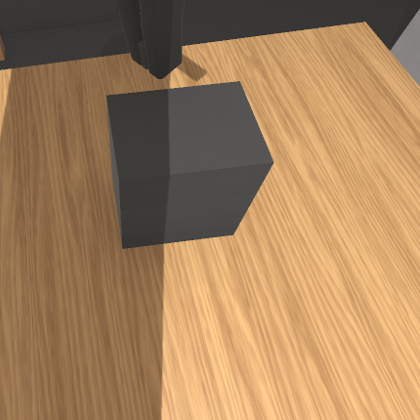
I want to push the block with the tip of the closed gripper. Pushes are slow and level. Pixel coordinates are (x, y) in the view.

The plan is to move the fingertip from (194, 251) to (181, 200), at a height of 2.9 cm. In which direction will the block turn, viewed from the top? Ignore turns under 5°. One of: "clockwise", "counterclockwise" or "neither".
neither
